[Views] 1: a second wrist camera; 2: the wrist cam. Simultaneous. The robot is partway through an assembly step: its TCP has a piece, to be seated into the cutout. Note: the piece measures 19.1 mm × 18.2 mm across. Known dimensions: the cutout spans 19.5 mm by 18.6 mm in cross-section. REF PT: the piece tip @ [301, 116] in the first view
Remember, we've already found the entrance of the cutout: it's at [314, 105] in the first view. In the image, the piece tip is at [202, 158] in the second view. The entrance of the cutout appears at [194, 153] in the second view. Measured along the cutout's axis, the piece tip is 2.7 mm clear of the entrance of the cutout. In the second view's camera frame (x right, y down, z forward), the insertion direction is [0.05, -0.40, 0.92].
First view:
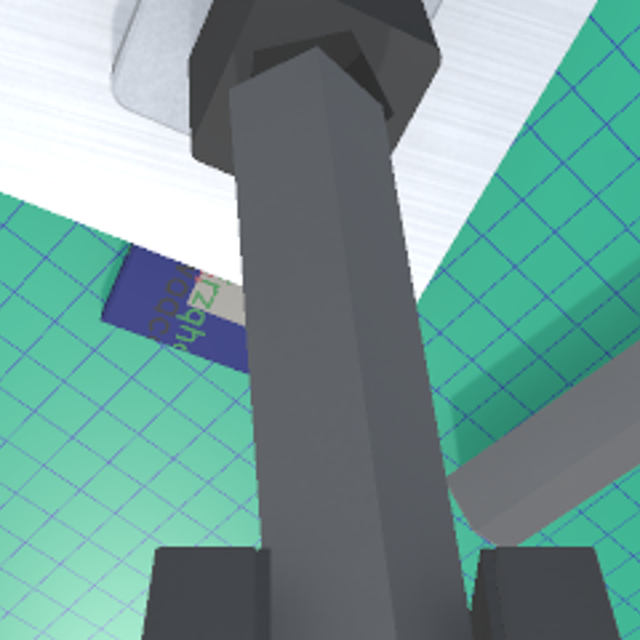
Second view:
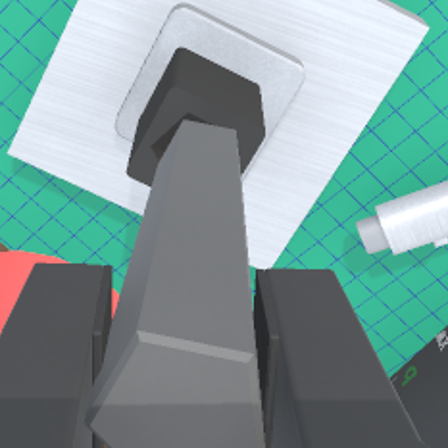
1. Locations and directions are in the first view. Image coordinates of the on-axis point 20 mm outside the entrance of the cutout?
[326, 178]
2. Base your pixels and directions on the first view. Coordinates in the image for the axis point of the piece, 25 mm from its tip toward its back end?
[317, 250]
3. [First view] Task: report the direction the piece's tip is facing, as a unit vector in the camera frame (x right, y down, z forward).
[-0.06, -0.82, 0.57]
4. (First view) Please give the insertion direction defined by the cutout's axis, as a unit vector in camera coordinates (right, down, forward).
[-0.05, -0.69, 0.72]
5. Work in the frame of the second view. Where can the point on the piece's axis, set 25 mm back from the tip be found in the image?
[199, 191]
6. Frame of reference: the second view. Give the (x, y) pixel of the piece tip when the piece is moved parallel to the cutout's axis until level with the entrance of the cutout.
[202, 153]
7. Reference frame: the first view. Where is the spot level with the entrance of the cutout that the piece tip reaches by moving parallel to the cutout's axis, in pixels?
[299, 107]
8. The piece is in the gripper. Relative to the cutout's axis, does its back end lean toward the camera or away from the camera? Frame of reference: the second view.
toward
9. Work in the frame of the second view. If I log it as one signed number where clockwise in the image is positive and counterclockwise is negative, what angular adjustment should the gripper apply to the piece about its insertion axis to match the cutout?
16.4°
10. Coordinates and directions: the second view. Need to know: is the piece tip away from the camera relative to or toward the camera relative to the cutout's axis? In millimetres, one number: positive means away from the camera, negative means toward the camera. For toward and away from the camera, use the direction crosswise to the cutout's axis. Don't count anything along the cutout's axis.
-0.1
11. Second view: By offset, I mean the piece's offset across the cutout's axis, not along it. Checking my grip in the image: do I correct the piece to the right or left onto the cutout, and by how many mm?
Left, 1.8 mm
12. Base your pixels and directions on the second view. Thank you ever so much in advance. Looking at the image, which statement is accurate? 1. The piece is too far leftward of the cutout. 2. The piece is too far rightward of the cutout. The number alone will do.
2
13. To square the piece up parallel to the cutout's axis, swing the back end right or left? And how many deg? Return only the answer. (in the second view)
0.7° right
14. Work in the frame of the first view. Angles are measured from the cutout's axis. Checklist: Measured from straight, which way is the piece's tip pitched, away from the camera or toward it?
The tip is pitched 11.4° toward the camera.
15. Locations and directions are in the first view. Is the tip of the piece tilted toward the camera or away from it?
toward
